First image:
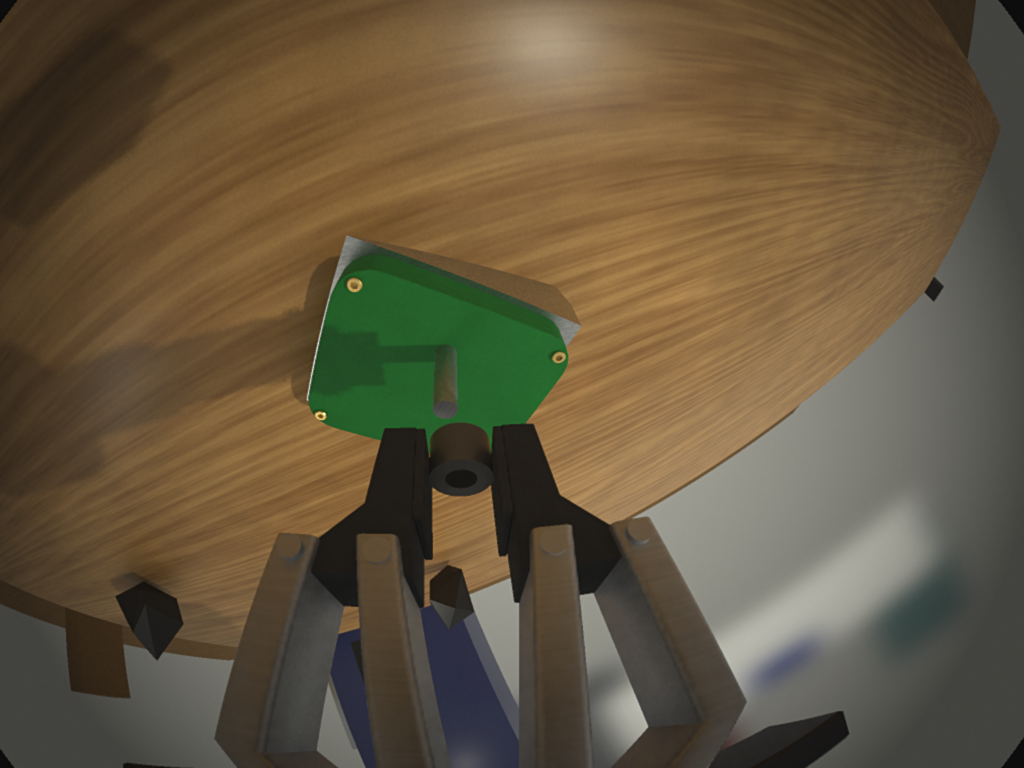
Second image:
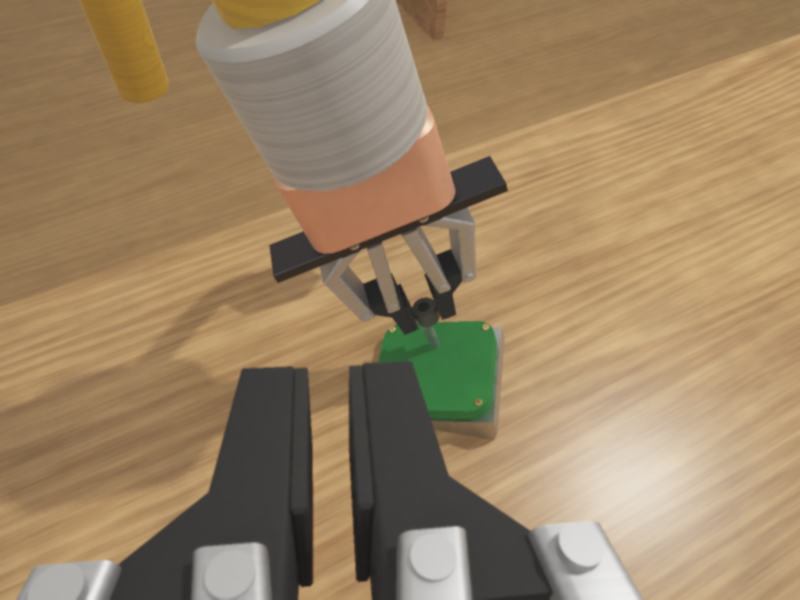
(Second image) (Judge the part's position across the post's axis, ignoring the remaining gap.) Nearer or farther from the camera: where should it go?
farther
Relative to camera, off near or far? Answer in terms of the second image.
Near
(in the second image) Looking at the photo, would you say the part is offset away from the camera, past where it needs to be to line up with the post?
No
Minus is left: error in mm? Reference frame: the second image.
3.0 mm
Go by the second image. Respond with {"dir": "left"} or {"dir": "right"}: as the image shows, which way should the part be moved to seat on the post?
{"dir": "left"}
